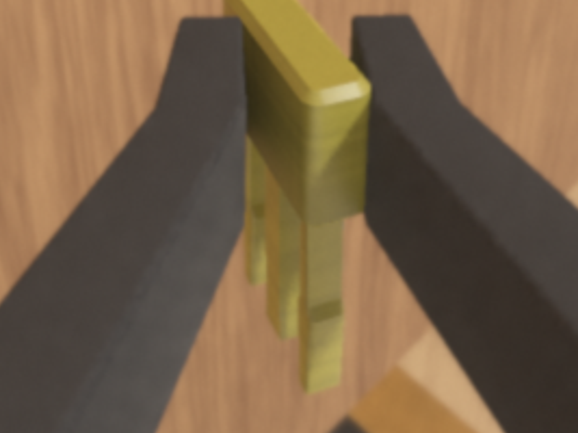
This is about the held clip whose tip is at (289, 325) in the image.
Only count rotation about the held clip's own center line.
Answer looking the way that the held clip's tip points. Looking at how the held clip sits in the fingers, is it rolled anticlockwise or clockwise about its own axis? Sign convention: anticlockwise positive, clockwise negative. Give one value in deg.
19
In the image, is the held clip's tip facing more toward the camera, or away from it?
away
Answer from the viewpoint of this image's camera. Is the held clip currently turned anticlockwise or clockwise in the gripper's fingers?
anticlockwise
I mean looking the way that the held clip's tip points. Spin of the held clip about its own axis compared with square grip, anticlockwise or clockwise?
anticlockwise
